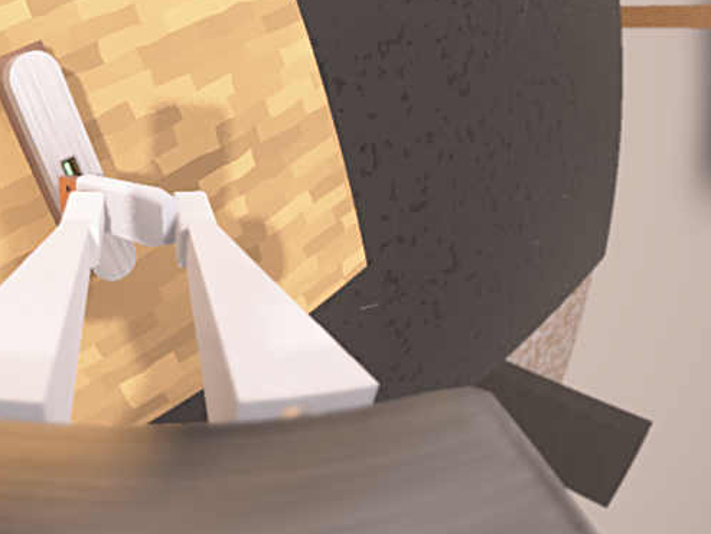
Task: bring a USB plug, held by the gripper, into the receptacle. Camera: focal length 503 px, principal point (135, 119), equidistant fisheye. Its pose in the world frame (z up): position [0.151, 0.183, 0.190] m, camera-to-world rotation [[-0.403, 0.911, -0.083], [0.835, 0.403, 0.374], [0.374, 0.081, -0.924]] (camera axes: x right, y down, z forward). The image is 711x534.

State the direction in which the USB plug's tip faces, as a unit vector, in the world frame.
[0.17, -0.26, -0.95]
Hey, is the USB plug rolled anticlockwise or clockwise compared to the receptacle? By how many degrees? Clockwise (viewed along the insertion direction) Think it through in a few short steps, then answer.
Across its tip, its midline runs from (63, 174) to (66, 211)
Matched to the receptacle, that would run from (58, 177) to (71, 209)
So it's rolled about 21° clockwise
Answer: 21° clockwise
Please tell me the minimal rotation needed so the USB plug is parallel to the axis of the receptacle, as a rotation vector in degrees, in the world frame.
[15, 10, 0]
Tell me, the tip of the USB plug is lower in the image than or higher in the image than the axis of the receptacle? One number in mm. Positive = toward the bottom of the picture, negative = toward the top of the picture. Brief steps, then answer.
Tip at (65, 193), receptacle at (74, 175)
Gap along the axis ≈ 4.8 mm
Pushed straight in, it lands at (61, 190)
Its miss has a component of 13.5 px toward the bottom of the picture
Scale that way ≈ 2.98 px/mm
Offset = 13.5 / 2.98 = 4.5 mm
Answer: 4.5
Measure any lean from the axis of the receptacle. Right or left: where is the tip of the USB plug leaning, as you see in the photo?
left
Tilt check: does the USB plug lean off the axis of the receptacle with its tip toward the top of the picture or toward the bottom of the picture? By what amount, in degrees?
2° down
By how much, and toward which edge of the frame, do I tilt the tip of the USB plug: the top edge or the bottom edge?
2° toward the top edge
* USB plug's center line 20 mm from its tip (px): (102, 203)
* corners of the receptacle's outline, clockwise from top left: (60, 162), (73, 155), (88, 188), (75, 195)
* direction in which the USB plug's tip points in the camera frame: [-0.64, -0.03, 0.77]
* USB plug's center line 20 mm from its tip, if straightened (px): (82, 209)
